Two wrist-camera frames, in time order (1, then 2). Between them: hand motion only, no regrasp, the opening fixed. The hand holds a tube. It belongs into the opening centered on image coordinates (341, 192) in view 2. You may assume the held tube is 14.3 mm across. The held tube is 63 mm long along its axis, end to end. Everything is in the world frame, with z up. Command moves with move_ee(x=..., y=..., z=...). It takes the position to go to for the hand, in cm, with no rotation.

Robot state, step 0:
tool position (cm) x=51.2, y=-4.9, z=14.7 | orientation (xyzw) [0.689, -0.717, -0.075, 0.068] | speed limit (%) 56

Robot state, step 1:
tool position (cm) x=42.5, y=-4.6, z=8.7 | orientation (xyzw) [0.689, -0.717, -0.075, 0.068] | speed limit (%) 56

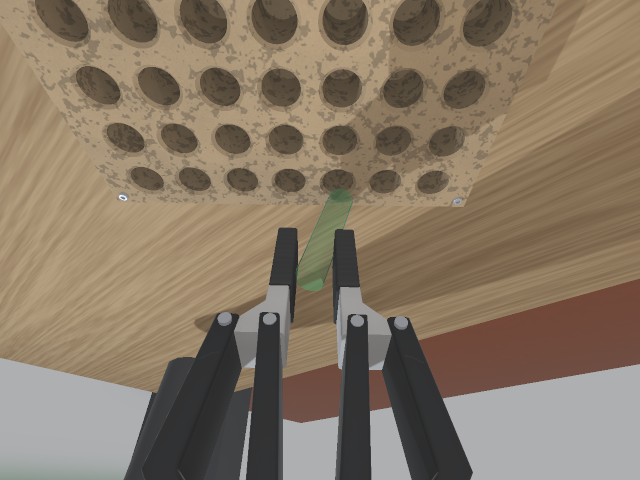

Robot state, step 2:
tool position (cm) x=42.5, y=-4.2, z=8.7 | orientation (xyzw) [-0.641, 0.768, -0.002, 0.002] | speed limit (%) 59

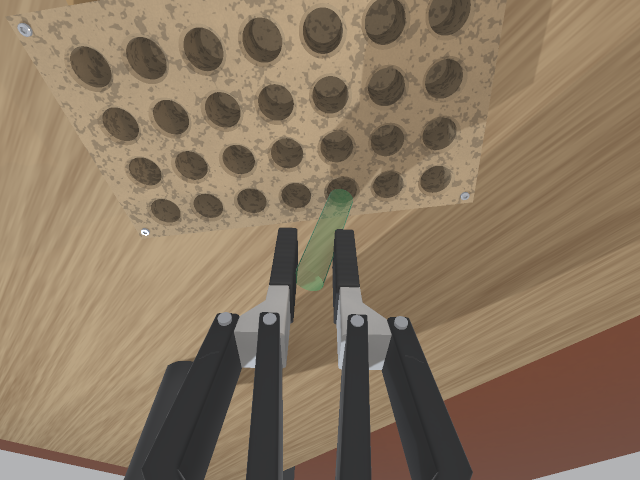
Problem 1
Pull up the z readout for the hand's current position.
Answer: 8.7
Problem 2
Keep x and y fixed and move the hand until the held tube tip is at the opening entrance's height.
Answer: move_ee(x=42.5, y=-4.2, z=8.5)
